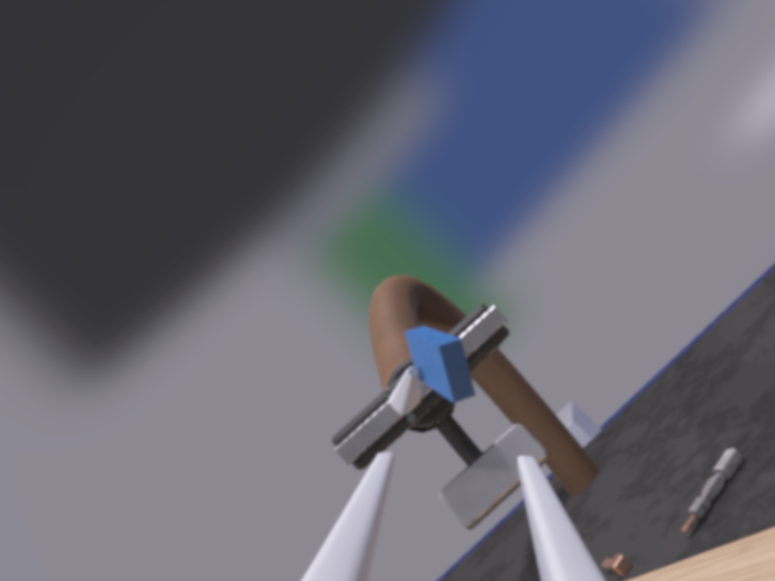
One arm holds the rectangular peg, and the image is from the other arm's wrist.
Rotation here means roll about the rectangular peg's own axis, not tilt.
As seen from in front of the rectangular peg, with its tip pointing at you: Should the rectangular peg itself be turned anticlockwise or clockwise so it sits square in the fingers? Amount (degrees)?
23.9° anticlockwise
